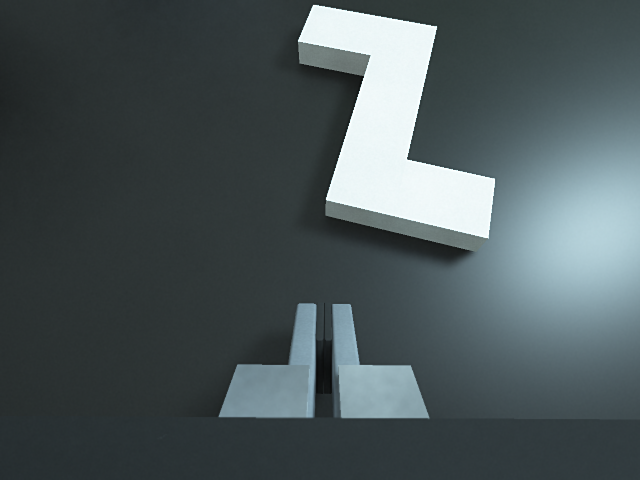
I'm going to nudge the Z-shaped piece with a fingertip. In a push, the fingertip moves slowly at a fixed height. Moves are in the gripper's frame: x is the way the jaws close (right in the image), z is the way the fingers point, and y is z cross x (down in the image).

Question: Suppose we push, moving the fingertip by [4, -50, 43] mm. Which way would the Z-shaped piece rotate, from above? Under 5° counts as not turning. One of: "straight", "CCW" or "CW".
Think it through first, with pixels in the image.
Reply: The push goes from [323, 326] to [335, 163].
In the image, it goes mostly up.
The center of mass is at [385, 114].
The push's line passes left of the center of mass.
Pushing up, left of the center of mass, turns it clockwise.
Answer: CW

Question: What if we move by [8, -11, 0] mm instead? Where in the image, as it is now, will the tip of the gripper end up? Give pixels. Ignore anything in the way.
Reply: [347, 296]

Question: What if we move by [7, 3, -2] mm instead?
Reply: [345, 338]

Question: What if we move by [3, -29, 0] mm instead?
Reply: [333, 245]
